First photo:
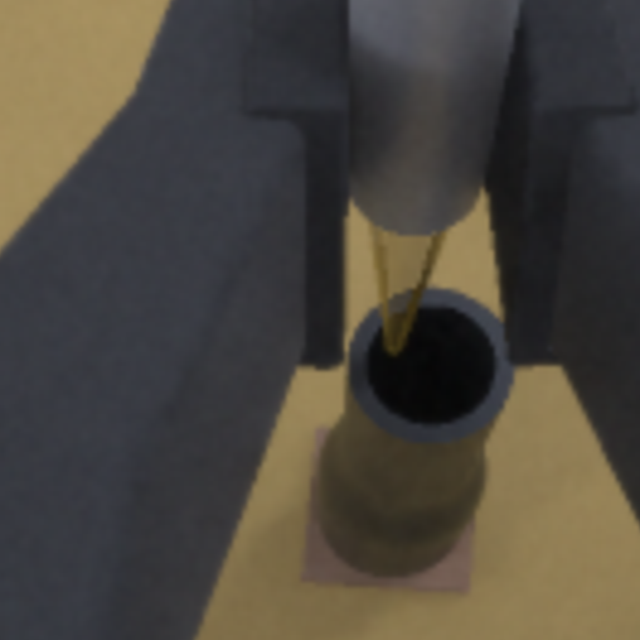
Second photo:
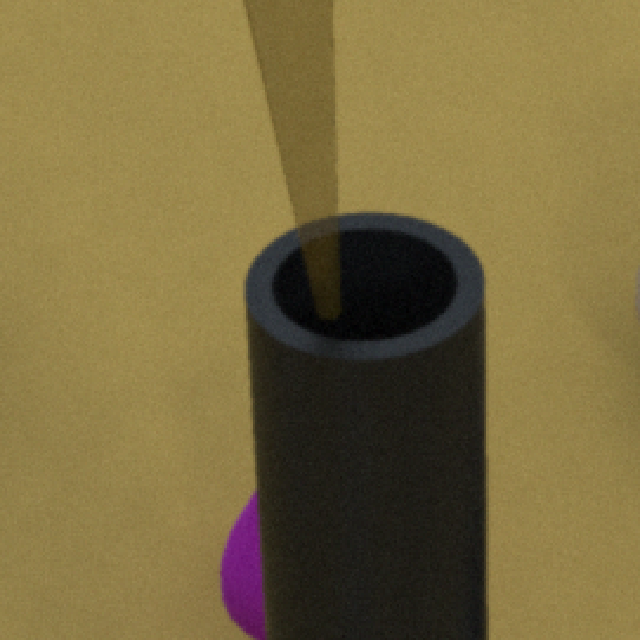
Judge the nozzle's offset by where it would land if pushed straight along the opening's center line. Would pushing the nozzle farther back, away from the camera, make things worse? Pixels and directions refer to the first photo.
Yes

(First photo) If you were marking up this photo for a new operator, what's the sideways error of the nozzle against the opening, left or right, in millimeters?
Left, 4 mm

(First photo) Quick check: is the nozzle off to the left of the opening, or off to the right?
It's off to the left.

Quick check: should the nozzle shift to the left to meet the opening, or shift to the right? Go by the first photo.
It should shift to the right.

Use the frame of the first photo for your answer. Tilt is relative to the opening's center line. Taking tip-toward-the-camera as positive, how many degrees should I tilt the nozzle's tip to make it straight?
-3.9 degrees

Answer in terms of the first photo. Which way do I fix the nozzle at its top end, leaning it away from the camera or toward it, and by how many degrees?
Toward the camera, 3.9°
